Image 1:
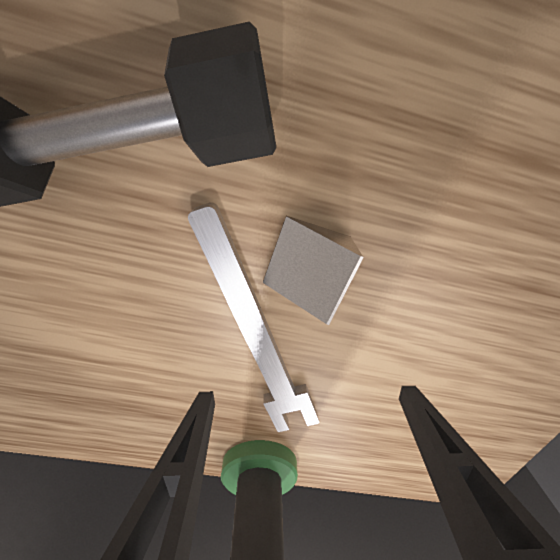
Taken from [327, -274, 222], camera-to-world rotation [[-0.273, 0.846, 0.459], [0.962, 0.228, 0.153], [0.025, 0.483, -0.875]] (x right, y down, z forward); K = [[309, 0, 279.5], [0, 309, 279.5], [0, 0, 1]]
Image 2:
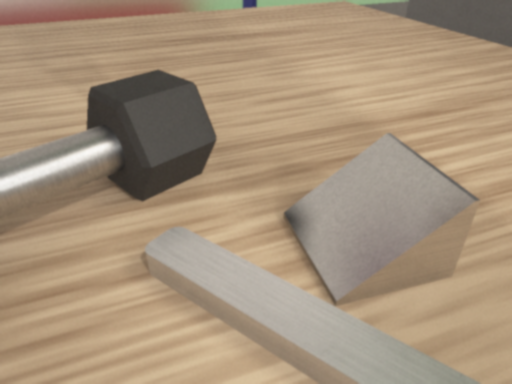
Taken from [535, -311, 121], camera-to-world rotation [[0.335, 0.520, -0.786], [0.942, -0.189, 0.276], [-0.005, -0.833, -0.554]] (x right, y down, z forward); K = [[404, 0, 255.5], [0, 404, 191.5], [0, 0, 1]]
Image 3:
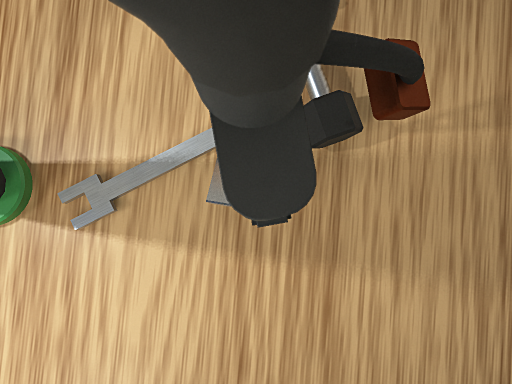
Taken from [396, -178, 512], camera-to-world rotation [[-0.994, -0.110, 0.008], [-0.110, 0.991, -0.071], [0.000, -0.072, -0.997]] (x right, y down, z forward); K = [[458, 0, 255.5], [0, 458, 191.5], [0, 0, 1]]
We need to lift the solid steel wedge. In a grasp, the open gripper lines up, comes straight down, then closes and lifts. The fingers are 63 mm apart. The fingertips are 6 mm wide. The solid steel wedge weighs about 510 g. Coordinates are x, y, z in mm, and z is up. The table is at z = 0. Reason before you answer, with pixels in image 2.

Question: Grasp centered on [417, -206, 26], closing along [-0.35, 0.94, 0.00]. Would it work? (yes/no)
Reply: Open fingertips: [347, 214] and [433, 163]
Their height above the table: 26 mm
Way in: clear.
The fingers overlap it by 12 mm from their tips.
They meet a corner or a slope.
That's too steep for friction to hold.
Answer: no
